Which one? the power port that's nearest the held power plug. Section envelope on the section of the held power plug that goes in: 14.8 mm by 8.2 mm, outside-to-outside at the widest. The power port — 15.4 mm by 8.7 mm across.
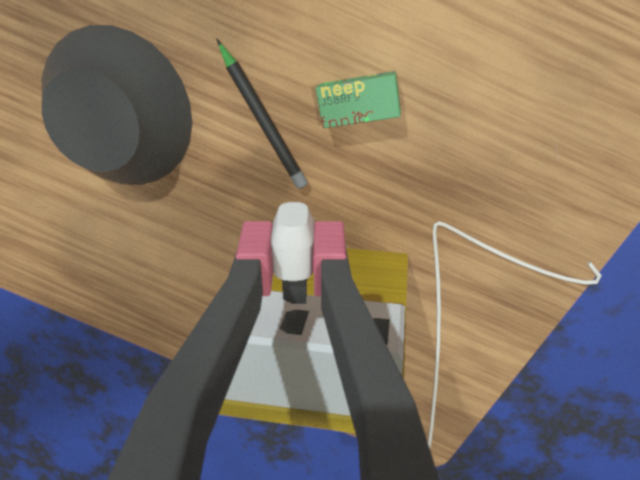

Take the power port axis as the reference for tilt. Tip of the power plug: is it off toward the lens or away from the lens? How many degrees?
Away from the lens, 7°
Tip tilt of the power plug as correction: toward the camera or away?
As correction, the tip should be tilted 7° toward the camera.
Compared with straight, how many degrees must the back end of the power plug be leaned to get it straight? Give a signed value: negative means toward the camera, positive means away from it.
+7°
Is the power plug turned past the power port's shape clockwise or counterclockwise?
counterclockwise
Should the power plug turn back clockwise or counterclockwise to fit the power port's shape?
clockwise
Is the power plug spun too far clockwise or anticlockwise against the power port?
anticlockwise
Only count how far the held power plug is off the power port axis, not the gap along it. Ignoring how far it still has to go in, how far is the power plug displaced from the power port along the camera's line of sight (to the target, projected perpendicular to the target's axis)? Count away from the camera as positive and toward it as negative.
-2 mm
